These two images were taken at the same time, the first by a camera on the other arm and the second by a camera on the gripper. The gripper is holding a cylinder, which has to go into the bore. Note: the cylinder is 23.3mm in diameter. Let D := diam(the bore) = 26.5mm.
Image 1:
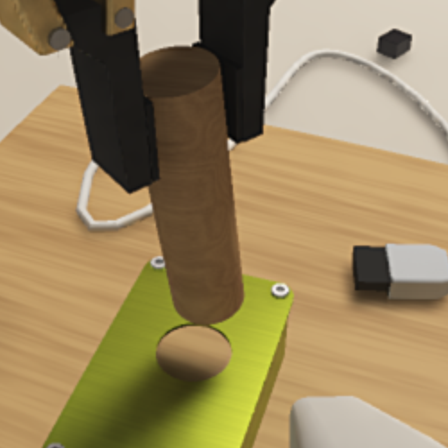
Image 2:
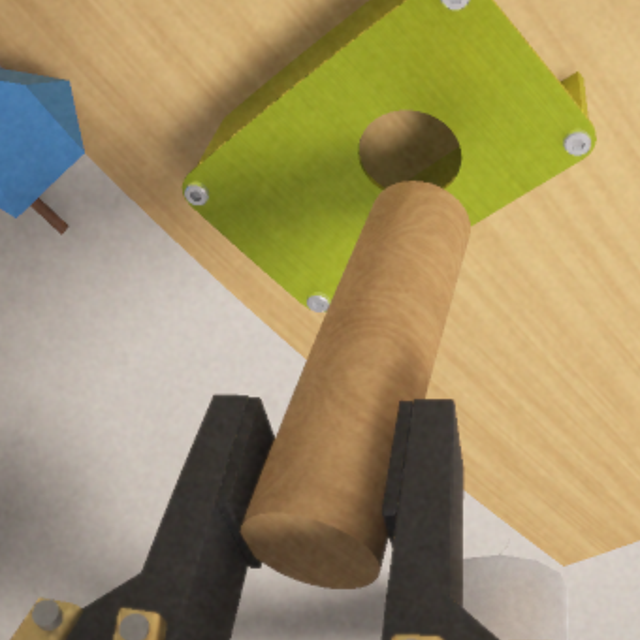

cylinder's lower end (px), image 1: (208, 296)
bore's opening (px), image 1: (193, 351)
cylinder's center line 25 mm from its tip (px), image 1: (199, 243)
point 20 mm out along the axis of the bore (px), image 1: (191, 312)
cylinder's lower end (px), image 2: (420, 223)
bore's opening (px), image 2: (409, 155)
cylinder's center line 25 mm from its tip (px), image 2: (394, 296)
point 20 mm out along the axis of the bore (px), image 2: (399, 201)
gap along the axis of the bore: 26 mm
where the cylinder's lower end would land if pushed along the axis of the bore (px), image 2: (431, 161)
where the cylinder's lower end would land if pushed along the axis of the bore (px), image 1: (209, 347)

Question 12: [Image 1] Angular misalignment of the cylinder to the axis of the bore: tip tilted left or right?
right

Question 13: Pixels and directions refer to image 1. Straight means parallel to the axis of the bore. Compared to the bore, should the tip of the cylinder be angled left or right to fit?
Left.

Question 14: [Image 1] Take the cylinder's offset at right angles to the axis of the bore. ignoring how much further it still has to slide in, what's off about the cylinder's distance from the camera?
it's too far

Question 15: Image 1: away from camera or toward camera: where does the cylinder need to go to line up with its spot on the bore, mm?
toward camera, 1 mm

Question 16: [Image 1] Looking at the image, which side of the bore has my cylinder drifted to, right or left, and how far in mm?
Right, 6 mm

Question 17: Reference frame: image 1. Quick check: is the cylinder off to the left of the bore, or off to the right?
It's off to the right.

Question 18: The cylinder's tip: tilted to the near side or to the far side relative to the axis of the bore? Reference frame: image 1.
far side

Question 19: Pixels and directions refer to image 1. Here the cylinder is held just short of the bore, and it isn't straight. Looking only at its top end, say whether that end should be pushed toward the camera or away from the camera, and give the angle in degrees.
Away from the camera, 4°

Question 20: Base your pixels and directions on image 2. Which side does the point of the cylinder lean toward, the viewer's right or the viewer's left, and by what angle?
The viewer's right, 7°
